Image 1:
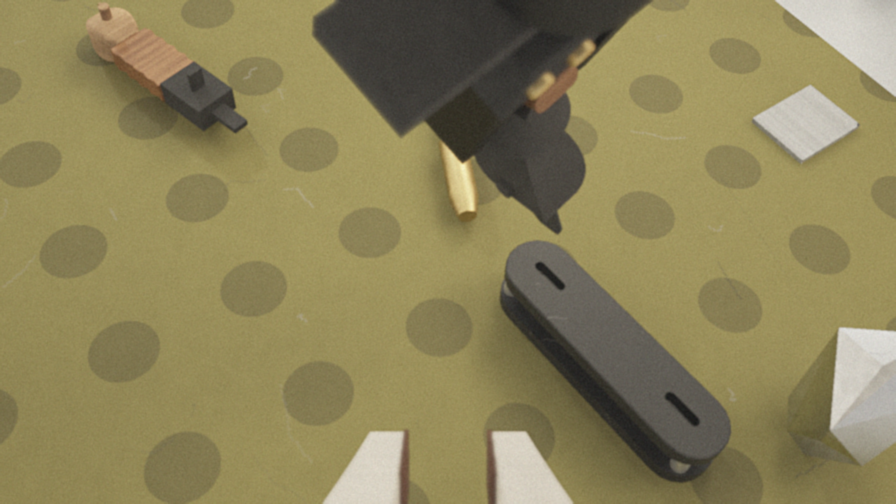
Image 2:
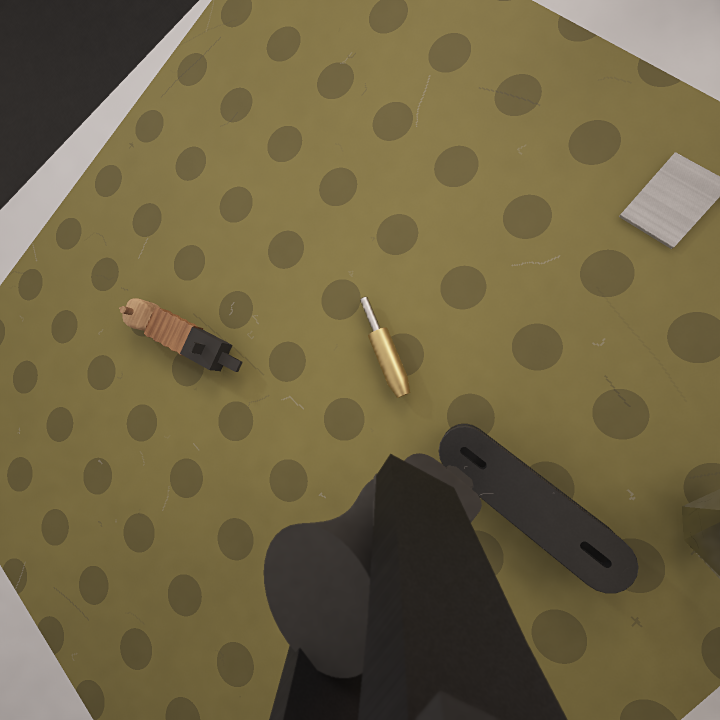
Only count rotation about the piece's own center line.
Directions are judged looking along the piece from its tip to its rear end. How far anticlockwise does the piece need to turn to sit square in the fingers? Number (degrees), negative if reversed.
0
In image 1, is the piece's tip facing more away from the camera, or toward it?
away
